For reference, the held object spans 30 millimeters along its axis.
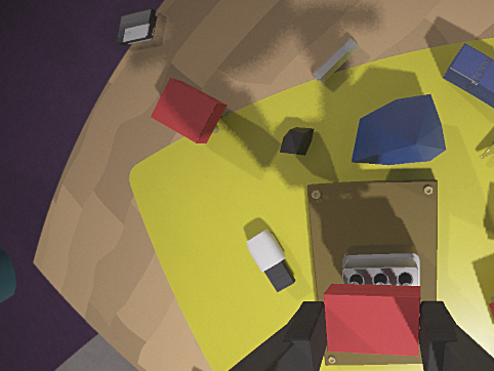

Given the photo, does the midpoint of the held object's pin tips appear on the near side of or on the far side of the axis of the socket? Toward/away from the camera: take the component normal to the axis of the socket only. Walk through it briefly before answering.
Leading end at (380, 299), socket at (380, 291)
Gap along the axis ≈ 12.3 mm
Pushed straight in, it lands at (380, 290)
Its miss has a component of 1.7 px to the near side
Scale that way ≈ 1.89 px/mm
Offset = 1.7 / 1.89 = 0.9 mm
Answer: Near side
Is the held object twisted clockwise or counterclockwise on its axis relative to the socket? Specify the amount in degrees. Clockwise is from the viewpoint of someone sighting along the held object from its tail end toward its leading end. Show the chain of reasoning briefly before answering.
Across its leading end, its midline runs from (351, 298) to (409, 300)
Matched to the socket, that would run from (351, 299) to (409, 299)
So it's rolled about 2° clockwise
Answer: Clockwise, 2°
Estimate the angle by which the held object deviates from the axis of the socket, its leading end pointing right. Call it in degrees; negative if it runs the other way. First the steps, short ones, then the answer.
Leading end at (380, 299)
20 mm back along its center line: (374, 316)
If it were straight, that would be at (379, 317)
The difference has a component of 4.8 px left
At about 2.43 px/mm, that's 4.8 / 2.43 = 2.0 mm
Its tail end leans asin(2.0 / 20) = 6° that way, so its leading end points right
Answer: 6
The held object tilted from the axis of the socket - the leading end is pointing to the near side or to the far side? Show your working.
Leading end at (380, 299)
20 mm back along its center line: (374, 316)
If it were straight, that would be at (379, 317)
The difference has a component of 1.4 px to the near side
At about 2.2 px/mm, that's 1.4 / 2.2 = 0.6 mm
Its tail end leans asin(0.6 / 20) = 2° that way, so its leading end points to the far side
Answer: Far side
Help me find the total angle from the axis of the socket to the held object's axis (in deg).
6°
